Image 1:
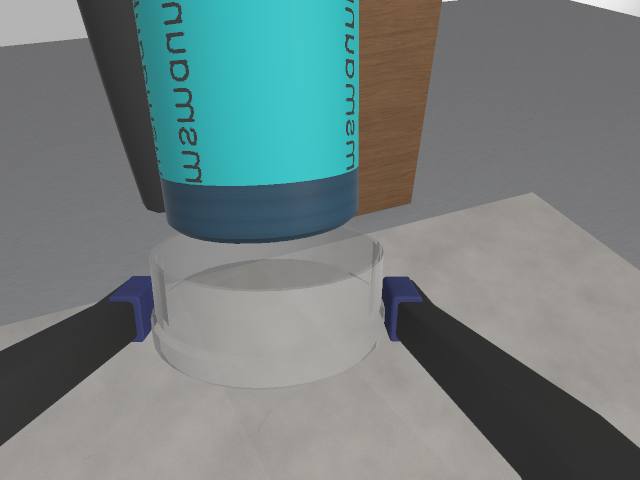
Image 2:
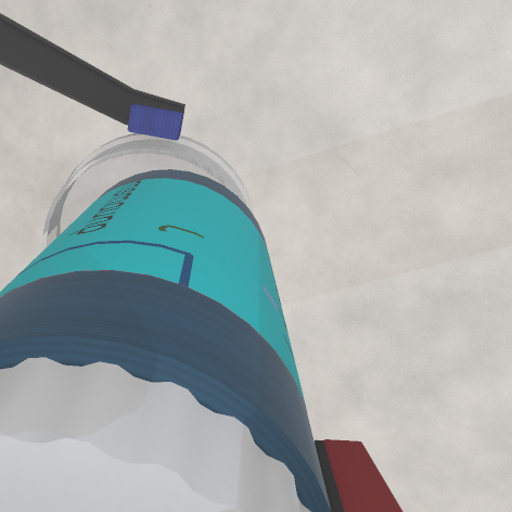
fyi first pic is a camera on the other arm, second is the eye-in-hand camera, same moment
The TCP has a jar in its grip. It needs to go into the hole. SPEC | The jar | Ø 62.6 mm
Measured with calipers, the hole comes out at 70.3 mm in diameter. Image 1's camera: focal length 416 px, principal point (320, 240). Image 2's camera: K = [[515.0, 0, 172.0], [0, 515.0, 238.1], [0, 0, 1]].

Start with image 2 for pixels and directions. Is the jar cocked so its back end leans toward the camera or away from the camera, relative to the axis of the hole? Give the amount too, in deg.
Toward, 2 degrees
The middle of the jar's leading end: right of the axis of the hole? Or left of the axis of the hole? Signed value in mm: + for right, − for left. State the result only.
7.8
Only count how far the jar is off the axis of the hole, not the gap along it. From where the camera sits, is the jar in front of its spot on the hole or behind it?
in front
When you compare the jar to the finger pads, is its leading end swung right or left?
Right
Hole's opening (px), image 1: (270, 245)
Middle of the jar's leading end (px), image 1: (265, 214)
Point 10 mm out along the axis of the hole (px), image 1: (269, 215)
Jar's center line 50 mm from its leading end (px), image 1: (253, 52)
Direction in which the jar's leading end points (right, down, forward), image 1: [0.03, 0.94, 0.33]
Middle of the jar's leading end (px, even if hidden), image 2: (170, 264)
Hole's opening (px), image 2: (148, 255)
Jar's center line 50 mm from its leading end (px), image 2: (148, 339)
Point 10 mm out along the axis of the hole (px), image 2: (144, 267)
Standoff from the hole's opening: 8.5 mm
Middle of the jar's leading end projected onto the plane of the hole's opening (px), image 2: (171, 254)
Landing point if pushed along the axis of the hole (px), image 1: (266, 238)
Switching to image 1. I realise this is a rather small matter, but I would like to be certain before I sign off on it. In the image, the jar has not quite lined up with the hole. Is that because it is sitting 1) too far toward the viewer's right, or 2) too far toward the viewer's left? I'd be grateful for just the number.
2
